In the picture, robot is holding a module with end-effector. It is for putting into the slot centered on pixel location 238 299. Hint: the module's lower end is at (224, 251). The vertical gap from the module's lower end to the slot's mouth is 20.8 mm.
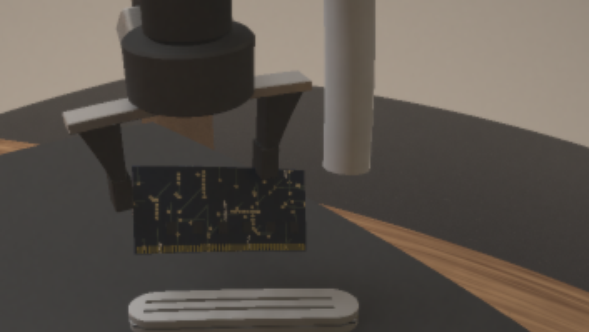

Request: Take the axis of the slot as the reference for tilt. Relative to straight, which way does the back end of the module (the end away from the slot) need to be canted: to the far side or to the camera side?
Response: Camera side
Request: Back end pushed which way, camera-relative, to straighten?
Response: Toward the camera.
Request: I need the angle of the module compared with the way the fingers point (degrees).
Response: 38.9°
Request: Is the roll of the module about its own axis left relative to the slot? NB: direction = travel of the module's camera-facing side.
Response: no
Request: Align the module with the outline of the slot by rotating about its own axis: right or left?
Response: left
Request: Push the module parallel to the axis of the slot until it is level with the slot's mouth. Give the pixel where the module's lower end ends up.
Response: (225, 285)
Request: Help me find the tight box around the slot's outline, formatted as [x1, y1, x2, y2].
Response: [147, 296, 330, 303]
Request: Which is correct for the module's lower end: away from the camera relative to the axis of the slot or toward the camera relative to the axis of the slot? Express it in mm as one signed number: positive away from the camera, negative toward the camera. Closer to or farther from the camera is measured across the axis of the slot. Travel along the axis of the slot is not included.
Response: 15.6
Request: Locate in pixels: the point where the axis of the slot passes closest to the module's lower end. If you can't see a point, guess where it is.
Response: (238, 264)
